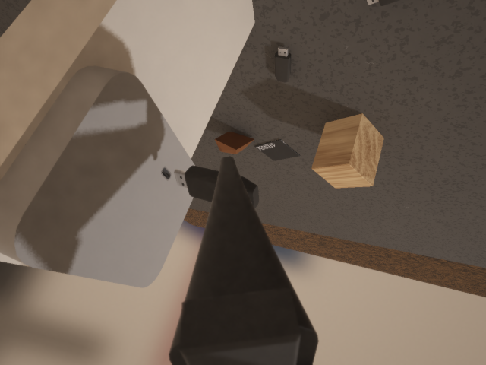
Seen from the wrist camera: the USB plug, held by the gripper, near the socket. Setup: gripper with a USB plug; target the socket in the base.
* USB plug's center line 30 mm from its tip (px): (241, 193)
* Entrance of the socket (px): (166, 173)
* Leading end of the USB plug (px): (177, 177)

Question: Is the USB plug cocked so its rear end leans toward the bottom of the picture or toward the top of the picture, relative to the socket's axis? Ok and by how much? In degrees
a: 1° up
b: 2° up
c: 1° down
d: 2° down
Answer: b

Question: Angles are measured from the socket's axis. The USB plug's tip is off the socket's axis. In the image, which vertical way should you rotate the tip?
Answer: Up
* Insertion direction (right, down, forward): [-0.93, -0.26, 0.26]
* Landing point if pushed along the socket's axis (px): (152, 170)
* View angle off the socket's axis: 61°

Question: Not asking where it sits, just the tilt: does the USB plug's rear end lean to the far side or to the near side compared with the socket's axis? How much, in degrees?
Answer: Near side, 8°
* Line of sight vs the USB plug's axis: 55°

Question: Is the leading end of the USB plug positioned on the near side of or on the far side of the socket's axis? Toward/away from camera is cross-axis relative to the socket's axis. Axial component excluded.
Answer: Near side

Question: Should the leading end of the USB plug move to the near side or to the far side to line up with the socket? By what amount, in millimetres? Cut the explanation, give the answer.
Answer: Far side, 12.0 mm
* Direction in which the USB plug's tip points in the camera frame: [-0.90, -0.21, 0.39]

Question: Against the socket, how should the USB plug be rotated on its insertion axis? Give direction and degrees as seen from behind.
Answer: Anticlockwise 26°

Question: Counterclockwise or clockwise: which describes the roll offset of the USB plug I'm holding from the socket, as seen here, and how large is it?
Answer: Clockwise, 26°.
